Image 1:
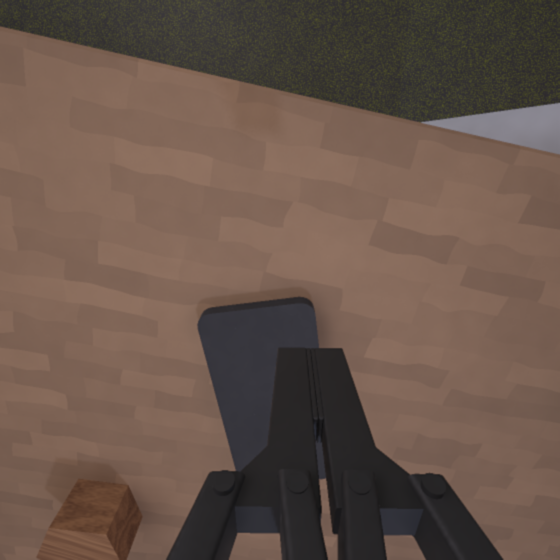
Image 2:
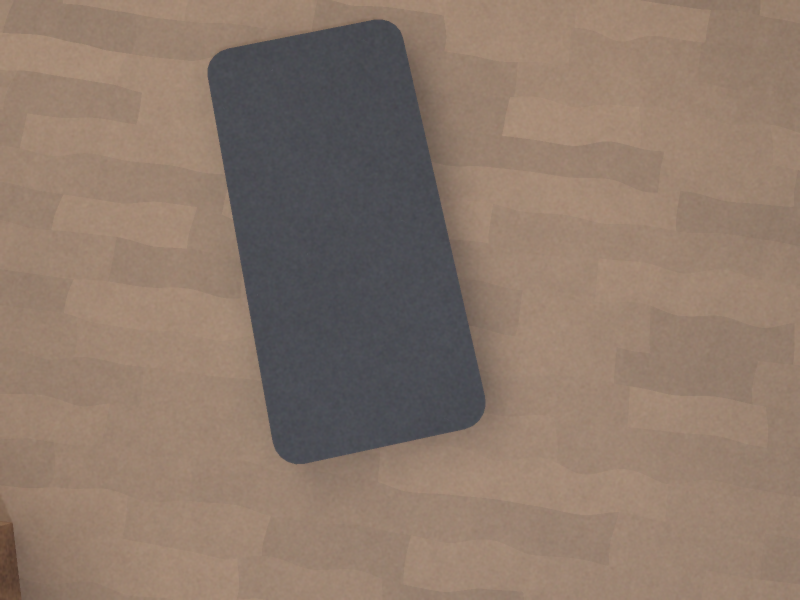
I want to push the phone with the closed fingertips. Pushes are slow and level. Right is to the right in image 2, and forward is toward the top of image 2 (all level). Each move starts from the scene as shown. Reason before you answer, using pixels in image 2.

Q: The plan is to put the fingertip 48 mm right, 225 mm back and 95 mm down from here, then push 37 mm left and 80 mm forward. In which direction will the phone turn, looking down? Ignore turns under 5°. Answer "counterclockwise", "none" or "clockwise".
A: Center of mass: (342, 233)
Path: (501, 557) to (395, 330)
Looking along the push, its line passes 3 mm right of the center of mass.
That leaves almost no lever to turn it.
Answer: none

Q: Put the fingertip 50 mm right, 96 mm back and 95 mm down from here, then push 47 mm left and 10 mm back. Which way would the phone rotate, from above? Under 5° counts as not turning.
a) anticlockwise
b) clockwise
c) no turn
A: Center of mass: (342, 233)
Path: (498, 200) to (372, 226)
The line of the push goes through the center of mass.
That leaves almost no lever to turn it.
Answer: c
